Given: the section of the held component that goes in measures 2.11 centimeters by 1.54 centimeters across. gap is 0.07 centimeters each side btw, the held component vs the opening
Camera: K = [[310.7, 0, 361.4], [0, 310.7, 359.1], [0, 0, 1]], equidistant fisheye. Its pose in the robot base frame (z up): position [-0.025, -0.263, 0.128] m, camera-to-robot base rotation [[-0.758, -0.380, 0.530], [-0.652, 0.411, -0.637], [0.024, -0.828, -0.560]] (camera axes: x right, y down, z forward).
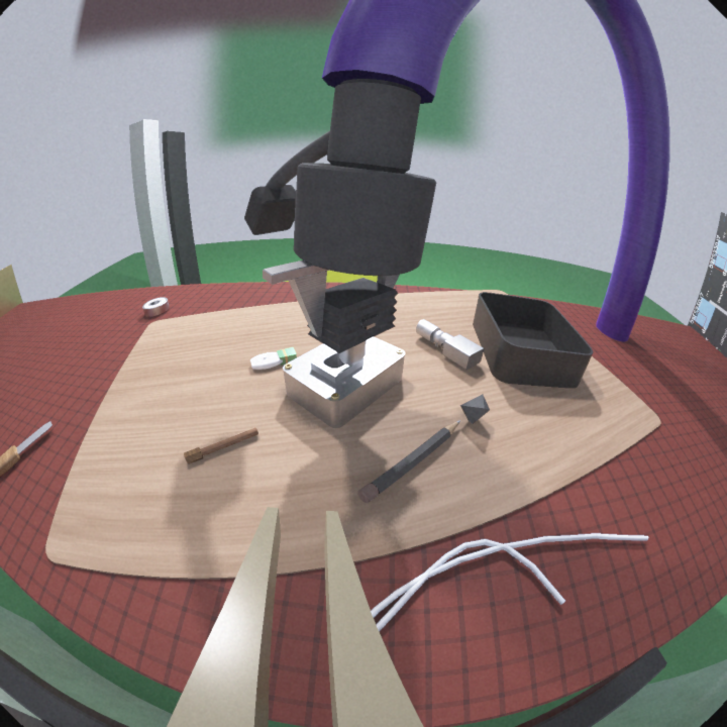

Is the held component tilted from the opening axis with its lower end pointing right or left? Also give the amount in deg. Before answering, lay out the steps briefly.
Lower end at [352, 359]
50 mm back along its center line: [352, 300]
If it were straight, that would be at [352, 300]
The difference has a component of 0.2 px left
At about 1.43 px/mm, that's 0.2 / 1.43 = 0.1 mm
Its tail end leans asin(0.1 / 50) = 0° that way
So: 0°
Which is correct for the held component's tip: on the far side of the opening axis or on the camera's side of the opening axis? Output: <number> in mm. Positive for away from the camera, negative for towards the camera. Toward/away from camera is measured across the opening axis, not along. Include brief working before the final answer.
Lower end at [352, 359], opening at [337, 360]
Gap along the axis ≈ 6.1 mm
Pushed straight in, it lands at [352, 365]
Its miss has a component of 5.6 px towards the camera
Scale that way ≈ 0.71 px/mm
Offset = 5.6 / 0.71 = 7.9 mm
So: -7.9
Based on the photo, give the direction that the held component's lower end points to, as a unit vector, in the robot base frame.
[0.00, 0.00, -1.00]
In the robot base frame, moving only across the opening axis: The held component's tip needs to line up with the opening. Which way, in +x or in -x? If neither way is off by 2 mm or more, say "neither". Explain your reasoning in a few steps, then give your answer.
Move right ≈ -11.8 mm, along [-0.72, -0.69, 0.00]
Move away from the camera ≈ 8.0 mm, along [0.69, -0.72, 0.00]
x: -11.8 × -0.72 + 8.0 × 0.69 = 14.0 mm
So: +x
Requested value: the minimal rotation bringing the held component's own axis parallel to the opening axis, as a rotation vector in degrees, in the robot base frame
[0, 0, 0]
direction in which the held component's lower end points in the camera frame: [-0.02, 0.83, 0.56]
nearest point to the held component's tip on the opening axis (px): [337, 353]
